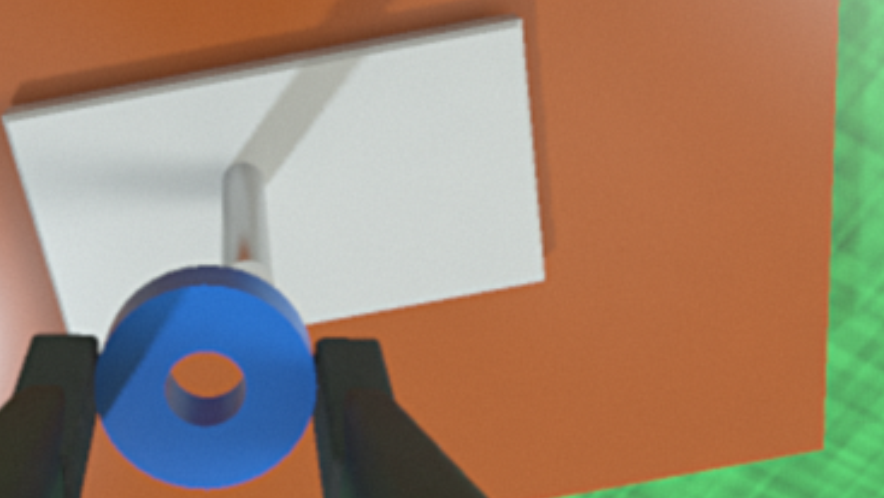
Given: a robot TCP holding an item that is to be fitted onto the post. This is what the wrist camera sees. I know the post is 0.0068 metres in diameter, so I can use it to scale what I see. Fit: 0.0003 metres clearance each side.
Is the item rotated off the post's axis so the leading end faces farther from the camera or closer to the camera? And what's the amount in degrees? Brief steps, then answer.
Leading end at (208, 361)
10 mm back along its center line: (203, 418)
If it were straight, that would be at (205, 433)
The difference has a component of 14.4 px closer to the camera
At about 9.7 px/mm, that's 14.4 / 9.7 = 1.5 mm
Its tail end leans asin(1.5 / 10) = 9° that way, so its leading end points farther from the camera
Answer: farther, 9 degrees
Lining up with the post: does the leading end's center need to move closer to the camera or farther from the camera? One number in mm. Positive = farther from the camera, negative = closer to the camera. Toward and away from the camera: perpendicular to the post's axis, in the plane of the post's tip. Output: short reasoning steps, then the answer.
Leading end at (208, 361), post at (247, 284)
Gap along the axis ≈ 25.6 mm
Pushed straight on, it lands at (212, 233)
Its miss has a component of 52.3 px closer to the camera
Scale that way ≈ 7.17 px/mm
Offset = 52.3 / 7.17 = 7.3 mm
Answer: 7.3
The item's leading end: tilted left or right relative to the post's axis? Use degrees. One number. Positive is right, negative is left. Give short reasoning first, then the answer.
Leading end at (208, 361)
10 mm back along its center line: (203, 418)
If it were straight, that would be at (205, 433)
The difference has a component of 2.5 px left
At about 11.87 px/mm, that's 2.5 / 11.87 = 0.2 mm
Its tail end leans asin(0.2 / 10) = 1° that way, so its leading end points right
Answer: 1
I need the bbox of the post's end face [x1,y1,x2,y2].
[220, 261, 274, 308]
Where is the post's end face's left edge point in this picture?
(220, 285)
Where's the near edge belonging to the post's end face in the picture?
(247, 261)
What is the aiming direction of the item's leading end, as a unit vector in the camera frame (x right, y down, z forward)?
[-0.03, -0.19, 0.98]
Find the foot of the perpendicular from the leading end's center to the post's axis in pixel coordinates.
(253, 423)
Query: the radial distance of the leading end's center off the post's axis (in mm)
8.5 mm
